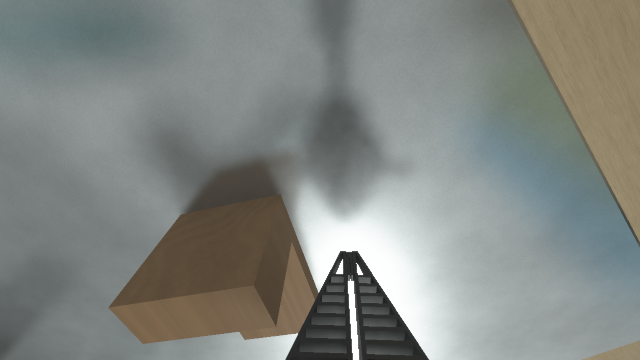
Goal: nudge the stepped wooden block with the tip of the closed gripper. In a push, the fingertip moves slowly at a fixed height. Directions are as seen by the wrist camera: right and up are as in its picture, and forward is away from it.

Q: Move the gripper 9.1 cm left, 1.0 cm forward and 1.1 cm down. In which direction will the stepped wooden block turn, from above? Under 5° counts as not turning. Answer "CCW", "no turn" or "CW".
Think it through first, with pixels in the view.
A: The push goes from (348, 254) to (185, 269).
In the view, it goes mostly left.
The center of mass is at (240, 273). Projected to the push's height, it's at (244, 263).
The push's line passes through the center of mass.
Pushing left, through the center of mass, slides it with almost no turn.
Answer: no turn

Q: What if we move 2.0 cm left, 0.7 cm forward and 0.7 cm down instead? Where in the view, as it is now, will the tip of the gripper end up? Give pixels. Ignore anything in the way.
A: (311, 264)

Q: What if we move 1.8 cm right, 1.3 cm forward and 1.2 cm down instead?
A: (377, 269)
